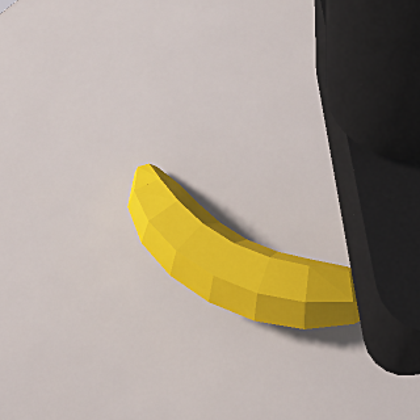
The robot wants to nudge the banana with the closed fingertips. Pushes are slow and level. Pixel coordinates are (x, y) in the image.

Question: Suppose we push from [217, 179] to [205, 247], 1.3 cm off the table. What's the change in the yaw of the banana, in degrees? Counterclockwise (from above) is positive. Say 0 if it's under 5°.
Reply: 18
